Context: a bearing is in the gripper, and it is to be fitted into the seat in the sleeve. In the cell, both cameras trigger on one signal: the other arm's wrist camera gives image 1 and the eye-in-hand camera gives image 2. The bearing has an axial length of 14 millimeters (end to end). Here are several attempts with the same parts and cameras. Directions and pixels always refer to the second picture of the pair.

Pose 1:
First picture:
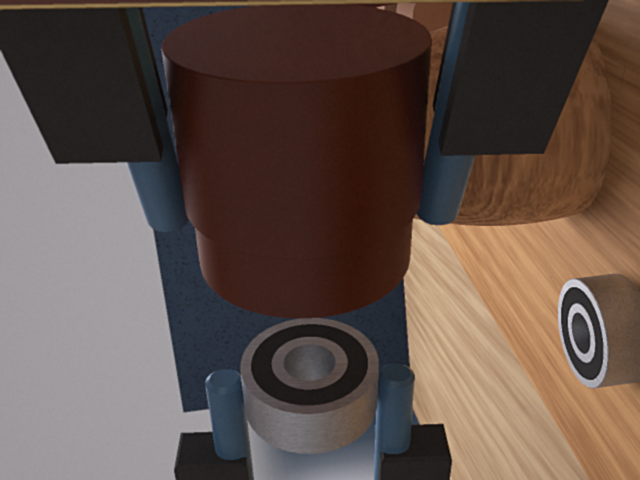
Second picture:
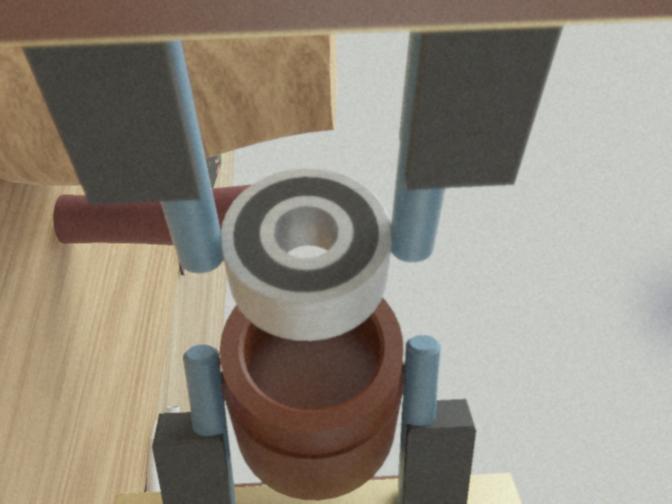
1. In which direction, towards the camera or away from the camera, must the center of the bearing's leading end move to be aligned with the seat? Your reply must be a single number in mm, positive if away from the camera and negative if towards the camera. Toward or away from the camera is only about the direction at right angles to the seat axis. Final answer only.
0

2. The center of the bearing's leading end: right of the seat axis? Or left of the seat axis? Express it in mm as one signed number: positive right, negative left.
0

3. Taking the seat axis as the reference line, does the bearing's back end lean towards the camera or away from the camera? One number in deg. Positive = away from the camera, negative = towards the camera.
0

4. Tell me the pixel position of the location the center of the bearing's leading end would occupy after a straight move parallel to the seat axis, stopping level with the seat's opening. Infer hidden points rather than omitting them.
[311, 343]

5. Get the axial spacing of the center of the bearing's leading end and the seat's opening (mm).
35

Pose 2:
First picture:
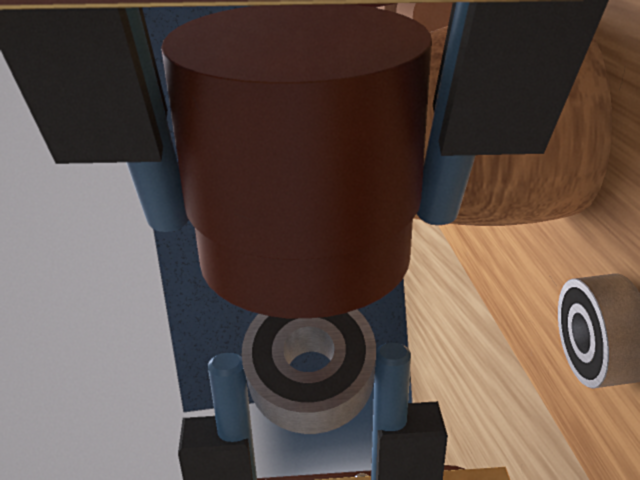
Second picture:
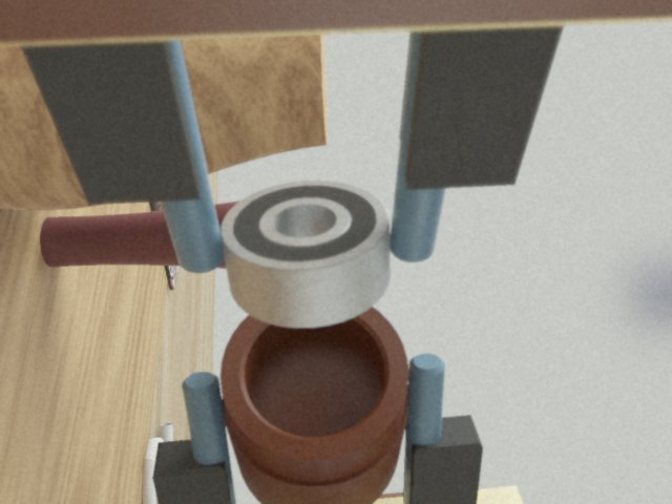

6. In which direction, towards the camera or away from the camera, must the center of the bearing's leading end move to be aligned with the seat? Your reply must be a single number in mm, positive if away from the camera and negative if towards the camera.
-5

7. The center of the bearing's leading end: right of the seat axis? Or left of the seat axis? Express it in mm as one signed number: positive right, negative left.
0

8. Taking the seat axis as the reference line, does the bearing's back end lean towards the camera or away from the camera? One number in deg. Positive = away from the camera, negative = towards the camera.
+20

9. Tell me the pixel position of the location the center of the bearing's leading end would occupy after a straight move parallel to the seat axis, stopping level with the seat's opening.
[313, 349]

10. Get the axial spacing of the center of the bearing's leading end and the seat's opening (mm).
35
